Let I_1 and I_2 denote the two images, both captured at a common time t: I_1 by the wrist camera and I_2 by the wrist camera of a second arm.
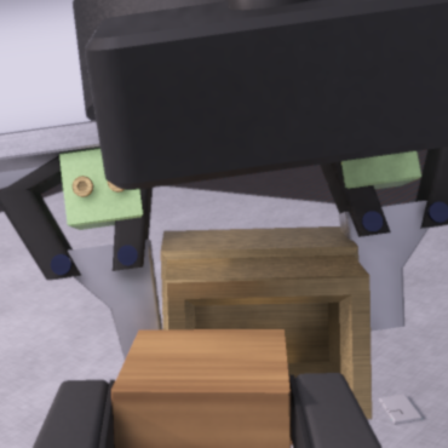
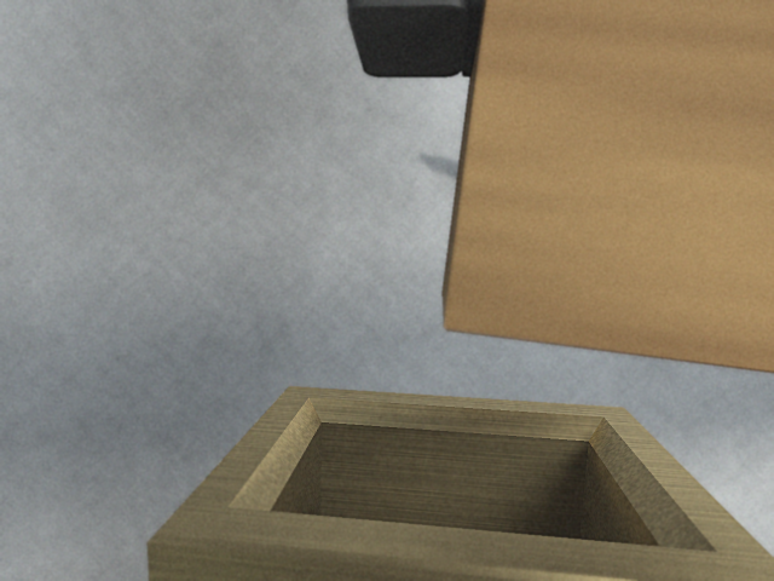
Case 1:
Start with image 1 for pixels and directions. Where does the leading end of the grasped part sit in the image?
(212, 370)

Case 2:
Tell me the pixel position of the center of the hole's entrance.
(269, 350)

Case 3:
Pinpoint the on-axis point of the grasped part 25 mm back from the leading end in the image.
(203, 429)

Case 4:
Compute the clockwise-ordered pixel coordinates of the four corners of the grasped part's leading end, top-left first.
(139, 329), (284, 329), (286, 412), (142, 411)

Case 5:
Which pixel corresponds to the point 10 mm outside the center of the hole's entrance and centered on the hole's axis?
(274, 369)

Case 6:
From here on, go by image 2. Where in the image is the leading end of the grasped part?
(603, 330)

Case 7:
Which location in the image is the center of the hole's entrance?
(454, 452)

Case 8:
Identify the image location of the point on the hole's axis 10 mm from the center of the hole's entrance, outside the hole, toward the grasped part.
(460, 344)

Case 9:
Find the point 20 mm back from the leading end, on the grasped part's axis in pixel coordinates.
(652, 71)

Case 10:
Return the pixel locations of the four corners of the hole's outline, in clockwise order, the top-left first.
(321, 405), (590, 423), (670, 529), (265, 493)

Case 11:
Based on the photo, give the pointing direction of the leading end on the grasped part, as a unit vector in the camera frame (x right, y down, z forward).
[-0.11, 0.98, 0.17]

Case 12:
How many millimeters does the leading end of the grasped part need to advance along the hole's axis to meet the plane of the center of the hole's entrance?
12.0 mm

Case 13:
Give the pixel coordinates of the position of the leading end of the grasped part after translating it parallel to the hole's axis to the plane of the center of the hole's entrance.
(590, 467)

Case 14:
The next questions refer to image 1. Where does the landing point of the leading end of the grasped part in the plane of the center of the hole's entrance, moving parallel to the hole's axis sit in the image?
(210, 347)

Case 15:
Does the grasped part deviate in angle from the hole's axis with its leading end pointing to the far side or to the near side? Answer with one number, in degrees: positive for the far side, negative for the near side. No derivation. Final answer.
+1

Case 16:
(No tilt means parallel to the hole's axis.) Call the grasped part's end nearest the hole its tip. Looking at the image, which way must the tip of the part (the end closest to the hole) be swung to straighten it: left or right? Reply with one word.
left

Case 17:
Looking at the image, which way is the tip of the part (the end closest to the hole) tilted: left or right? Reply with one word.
right

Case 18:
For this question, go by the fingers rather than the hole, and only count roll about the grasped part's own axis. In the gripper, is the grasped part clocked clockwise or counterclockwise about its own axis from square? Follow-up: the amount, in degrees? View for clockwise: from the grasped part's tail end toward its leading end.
0 deg

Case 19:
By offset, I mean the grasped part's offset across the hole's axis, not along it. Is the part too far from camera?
No

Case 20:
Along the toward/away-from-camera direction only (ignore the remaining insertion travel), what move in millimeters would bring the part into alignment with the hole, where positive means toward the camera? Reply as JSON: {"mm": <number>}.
{"mm": -2.5}

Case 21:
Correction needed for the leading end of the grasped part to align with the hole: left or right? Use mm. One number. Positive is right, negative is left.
+11.2

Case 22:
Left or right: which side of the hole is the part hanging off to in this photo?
left
